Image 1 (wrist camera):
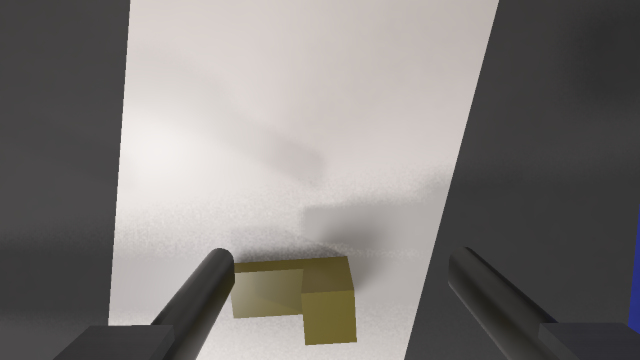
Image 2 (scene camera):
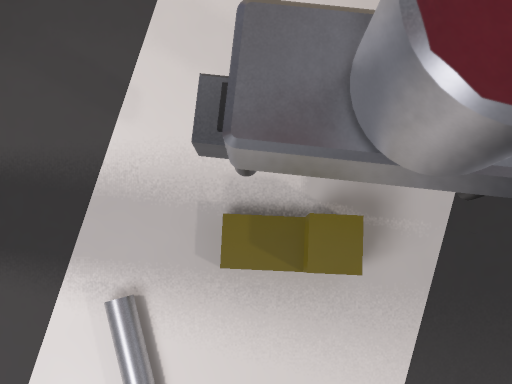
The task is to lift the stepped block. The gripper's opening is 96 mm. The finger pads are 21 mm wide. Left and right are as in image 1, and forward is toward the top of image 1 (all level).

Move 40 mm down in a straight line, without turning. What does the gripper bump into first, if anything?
Nothing
